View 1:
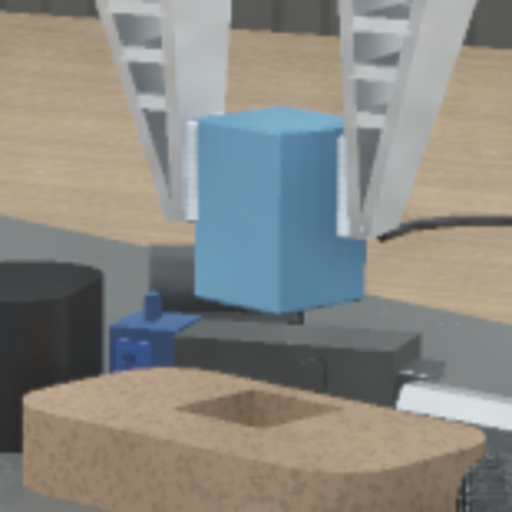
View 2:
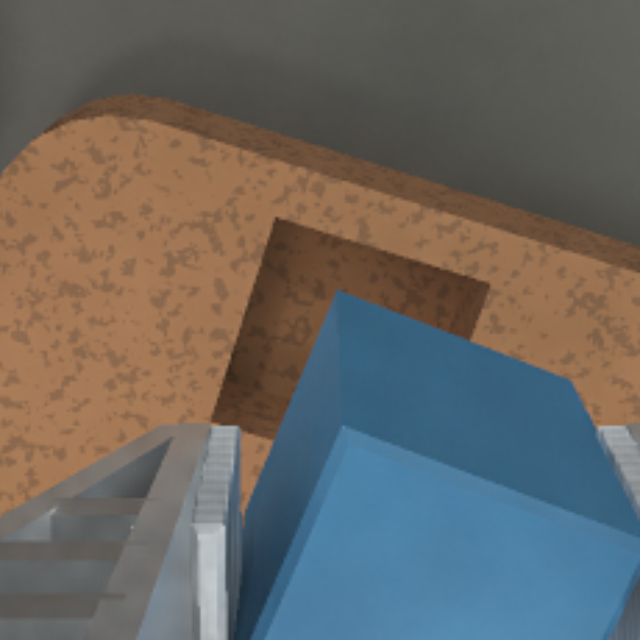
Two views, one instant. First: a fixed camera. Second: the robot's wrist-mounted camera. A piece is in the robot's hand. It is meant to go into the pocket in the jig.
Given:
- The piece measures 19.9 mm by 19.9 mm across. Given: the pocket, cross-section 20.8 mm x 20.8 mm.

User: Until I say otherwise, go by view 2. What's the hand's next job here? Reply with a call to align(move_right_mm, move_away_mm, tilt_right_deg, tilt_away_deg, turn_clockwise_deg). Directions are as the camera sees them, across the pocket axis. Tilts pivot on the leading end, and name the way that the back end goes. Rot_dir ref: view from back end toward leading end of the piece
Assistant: align(-4.1, -1.6, 0, 0, -4)

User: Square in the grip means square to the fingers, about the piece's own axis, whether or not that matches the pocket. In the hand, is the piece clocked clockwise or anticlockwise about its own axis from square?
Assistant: clockwise
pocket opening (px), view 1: [258, 408]
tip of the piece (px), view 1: [279, 299]
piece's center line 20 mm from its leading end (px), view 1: [281, 180]
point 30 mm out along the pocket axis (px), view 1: [260, 232]
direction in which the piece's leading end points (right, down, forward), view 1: [-0.02, 0.97, 0.24]
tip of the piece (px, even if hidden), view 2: [405, 442]
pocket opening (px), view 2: [348, 353]
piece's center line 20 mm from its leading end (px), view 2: [422, 555]
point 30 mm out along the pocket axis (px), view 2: [356, 483]
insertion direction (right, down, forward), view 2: [0.00, -0.22, 0.98]
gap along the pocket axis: 19.3 mm
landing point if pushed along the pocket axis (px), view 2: [394, 365]
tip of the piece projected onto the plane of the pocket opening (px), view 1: [278, 412]
